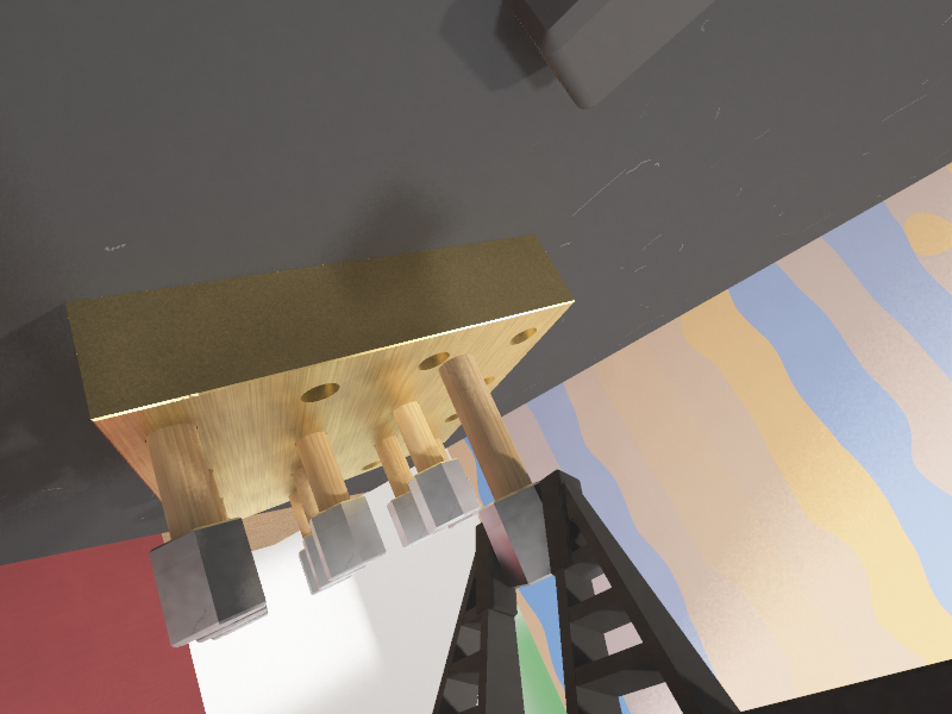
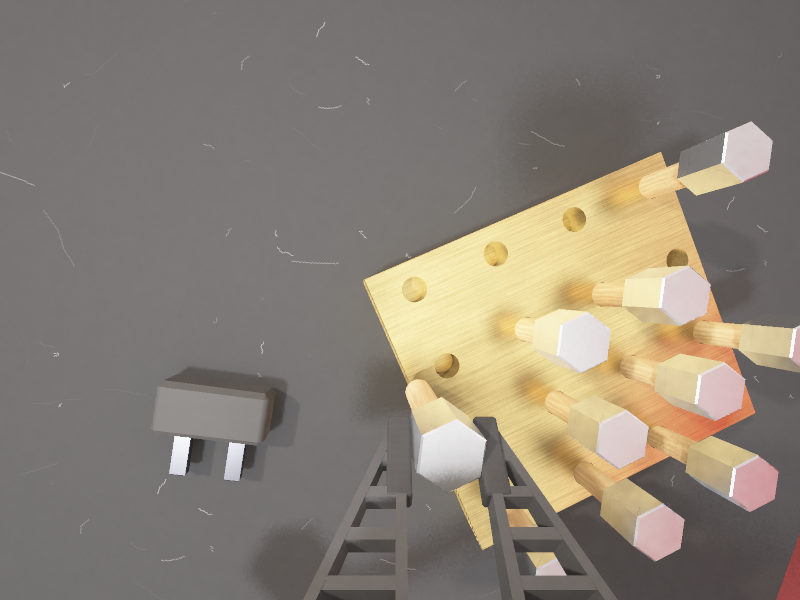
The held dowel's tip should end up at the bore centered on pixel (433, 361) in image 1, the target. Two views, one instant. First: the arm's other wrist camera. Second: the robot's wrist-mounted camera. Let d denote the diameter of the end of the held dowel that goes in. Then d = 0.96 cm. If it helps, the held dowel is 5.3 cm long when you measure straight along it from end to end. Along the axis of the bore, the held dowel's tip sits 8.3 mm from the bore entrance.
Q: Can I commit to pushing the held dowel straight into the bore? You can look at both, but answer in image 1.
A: Not yet. Move the held dowel 5.1 mm to the left and 14.3 mm away from the viewer. Then slide it straight in.
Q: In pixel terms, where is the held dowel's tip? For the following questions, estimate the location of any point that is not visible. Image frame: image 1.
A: (455, 364)
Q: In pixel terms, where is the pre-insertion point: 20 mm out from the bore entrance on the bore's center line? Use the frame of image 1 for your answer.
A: (463, 422)
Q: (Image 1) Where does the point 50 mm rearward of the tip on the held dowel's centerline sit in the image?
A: (542, 556)
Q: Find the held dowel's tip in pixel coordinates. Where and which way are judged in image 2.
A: (418, 391)
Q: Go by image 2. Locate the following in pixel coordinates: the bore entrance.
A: (447, 365)
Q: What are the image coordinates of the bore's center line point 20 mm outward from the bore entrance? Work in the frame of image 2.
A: (460, 376)
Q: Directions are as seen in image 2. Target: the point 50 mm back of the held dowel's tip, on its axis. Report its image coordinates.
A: (449, 451)
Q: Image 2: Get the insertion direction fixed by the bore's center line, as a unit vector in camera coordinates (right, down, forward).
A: [-0.10, -0.04, 0.99]
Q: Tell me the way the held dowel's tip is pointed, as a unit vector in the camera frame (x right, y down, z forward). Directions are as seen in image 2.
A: [-0.11, -0.09, 0.99]
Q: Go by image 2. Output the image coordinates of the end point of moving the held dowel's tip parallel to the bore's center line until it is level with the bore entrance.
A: (415, 386)
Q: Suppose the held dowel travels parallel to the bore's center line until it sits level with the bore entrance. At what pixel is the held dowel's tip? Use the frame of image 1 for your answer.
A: (442, 336)
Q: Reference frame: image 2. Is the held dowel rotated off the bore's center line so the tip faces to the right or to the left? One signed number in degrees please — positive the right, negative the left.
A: 0
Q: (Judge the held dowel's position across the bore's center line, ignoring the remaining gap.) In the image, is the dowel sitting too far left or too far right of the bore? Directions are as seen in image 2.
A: Left
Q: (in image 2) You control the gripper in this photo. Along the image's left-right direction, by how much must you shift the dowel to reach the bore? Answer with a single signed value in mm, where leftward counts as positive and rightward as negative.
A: -12.9 mm
